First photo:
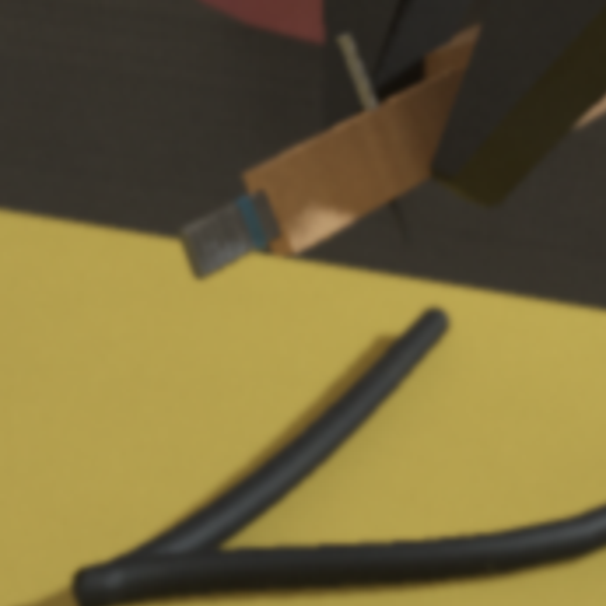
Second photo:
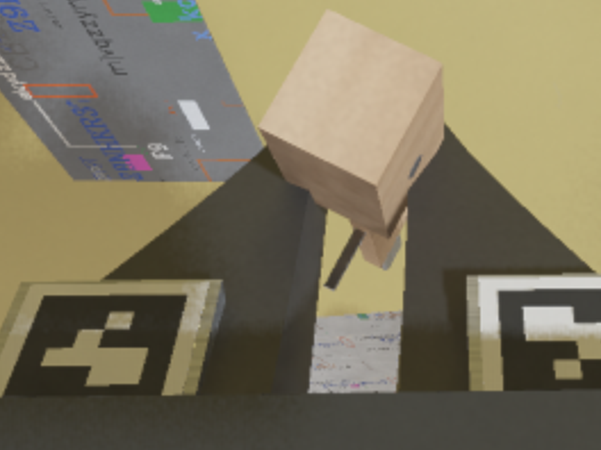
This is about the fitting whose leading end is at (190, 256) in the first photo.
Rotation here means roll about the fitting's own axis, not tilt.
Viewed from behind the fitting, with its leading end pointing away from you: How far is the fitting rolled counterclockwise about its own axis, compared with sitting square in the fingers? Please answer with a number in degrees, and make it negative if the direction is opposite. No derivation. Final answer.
-28

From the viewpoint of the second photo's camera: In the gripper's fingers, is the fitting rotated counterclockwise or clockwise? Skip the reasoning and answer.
clockwise
